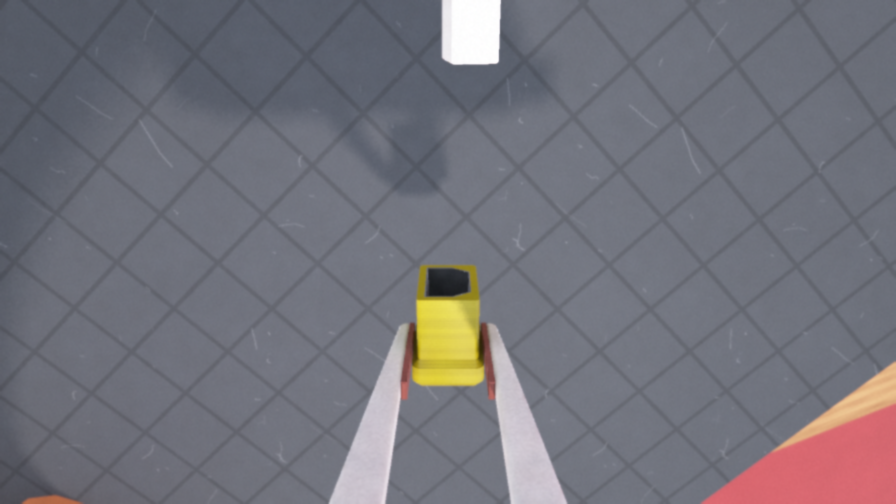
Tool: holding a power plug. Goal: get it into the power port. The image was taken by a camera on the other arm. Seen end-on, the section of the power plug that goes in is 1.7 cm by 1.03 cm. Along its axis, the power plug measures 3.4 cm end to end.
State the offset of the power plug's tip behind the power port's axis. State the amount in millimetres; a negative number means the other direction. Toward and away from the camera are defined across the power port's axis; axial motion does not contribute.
2
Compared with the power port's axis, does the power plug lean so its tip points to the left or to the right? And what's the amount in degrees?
Left, 0.2 deg
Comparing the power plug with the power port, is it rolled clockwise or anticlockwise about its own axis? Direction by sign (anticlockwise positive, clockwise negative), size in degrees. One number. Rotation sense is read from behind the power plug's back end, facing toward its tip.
7.4
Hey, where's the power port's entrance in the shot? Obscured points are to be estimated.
[448, 281]
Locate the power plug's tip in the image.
[469, 61]
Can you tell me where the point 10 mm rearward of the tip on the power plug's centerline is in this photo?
[470, 13]
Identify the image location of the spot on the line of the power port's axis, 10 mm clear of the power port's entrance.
[448, 244]
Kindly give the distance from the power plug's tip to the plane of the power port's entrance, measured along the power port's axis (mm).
53 mm
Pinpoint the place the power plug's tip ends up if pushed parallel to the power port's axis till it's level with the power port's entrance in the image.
[466, 278]
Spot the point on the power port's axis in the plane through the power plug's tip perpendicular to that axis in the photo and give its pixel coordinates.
[448, 61]
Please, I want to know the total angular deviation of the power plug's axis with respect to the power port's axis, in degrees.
0.3 deg
